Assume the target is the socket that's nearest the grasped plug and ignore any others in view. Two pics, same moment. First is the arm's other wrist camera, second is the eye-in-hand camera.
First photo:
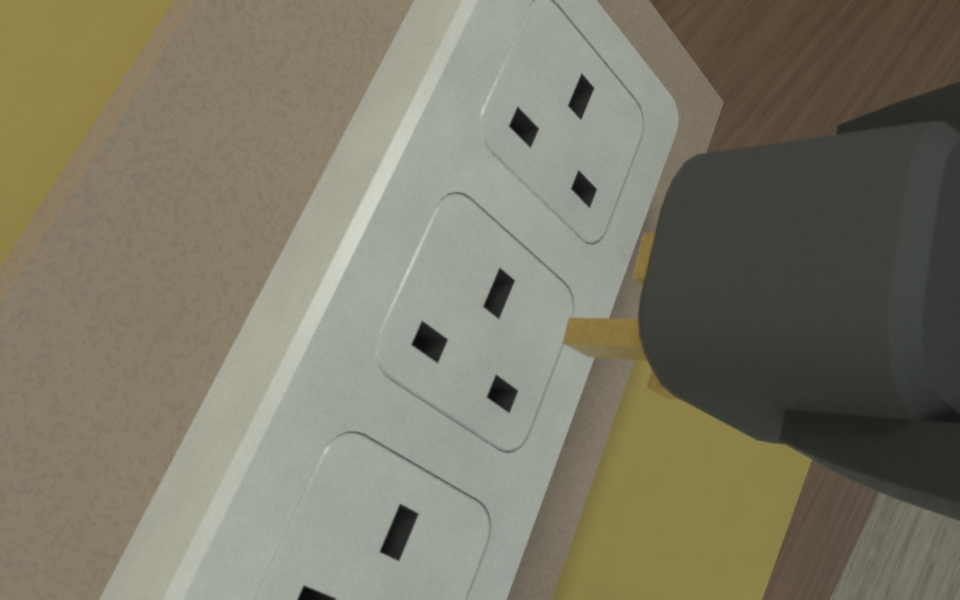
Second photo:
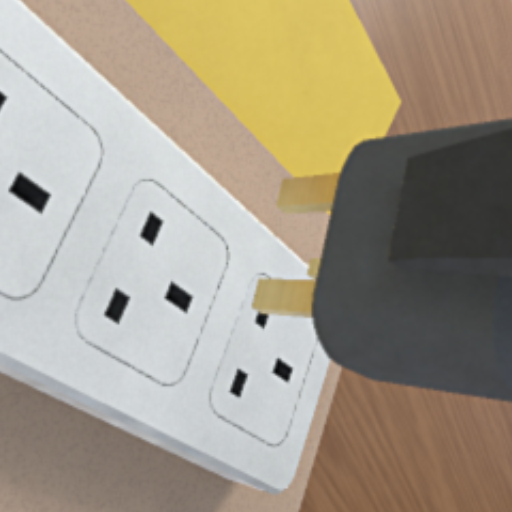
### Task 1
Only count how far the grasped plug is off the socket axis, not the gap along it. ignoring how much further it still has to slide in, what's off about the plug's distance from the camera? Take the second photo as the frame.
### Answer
it's too far

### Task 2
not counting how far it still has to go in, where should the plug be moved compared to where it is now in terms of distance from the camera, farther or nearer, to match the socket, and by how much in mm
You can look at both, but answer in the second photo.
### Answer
nearer, 4.2 mm

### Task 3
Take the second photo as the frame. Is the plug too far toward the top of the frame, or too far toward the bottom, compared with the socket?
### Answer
Too far toward the top

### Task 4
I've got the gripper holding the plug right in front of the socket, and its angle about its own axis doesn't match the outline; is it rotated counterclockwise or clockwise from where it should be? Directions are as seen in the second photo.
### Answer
It's rotated 9° counterclockwise from where it should be.

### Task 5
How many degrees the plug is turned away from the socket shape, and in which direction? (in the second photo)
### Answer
9° counterclockwise
